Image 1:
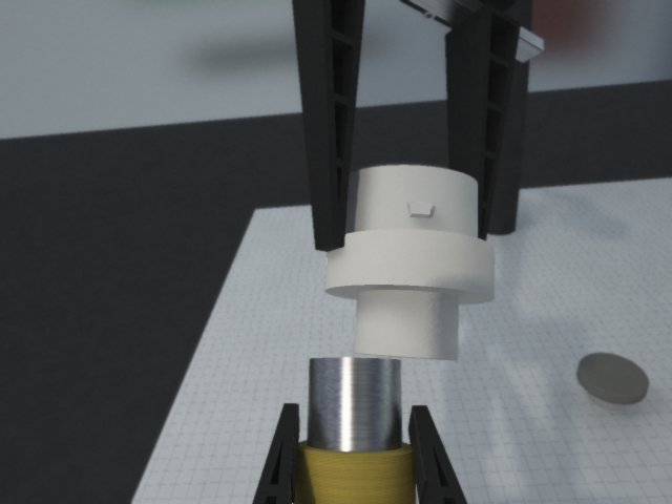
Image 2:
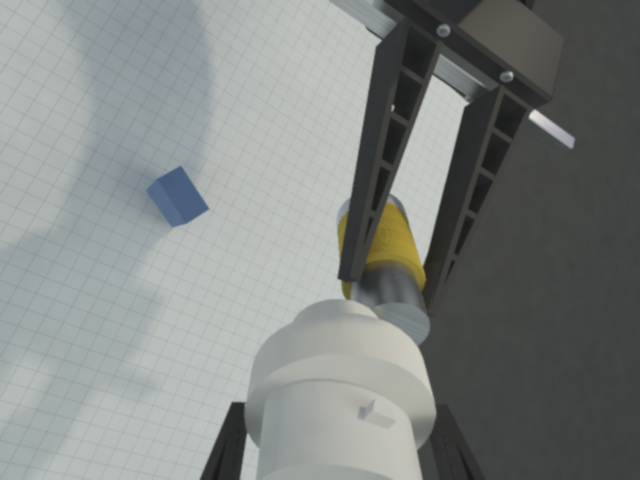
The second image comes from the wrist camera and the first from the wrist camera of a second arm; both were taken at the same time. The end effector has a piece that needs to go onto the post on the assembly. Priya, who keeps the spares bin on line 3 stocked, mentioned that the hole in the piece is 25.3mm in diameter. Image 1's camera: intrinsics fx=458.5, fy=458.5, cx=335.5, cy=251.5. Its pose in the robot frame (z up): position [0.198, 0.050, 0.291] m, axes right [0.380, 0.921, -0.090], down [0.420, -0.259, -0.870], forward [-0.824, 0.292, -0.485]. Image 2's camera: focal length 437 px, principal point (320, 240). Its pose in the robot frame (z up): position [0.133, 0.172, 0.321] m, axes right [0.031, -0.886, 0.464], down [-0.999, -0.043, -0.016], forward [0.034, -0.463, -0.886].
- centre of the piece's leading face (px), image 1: (405, 356)
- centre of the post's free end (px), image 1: (354, 359)
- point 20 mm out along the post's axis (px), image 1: (355, 287)
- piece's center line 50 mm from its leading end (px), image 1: (410, 196)
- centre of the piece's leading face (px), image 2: (335, 334)
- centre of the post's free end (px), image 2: (391, 330)
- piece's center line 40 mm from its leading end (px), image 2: (341, 447)
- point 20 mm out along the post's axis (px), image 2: (401, 381)
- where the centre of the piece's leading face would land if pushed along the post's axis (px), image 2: (335, 331)
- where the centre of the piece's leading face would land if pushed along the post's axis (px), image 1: (405, 361)
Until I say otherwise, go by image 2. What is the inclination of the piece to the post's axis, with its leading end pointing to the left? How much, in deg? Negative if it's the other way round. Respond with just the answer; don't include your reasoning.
0
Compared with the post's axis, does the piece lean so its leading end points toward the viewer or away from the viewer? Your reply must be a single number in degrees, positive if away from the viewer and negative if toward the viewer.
5
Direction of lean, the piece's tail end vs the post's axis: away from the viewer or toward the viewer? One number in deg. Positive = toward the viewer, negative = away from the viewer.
5
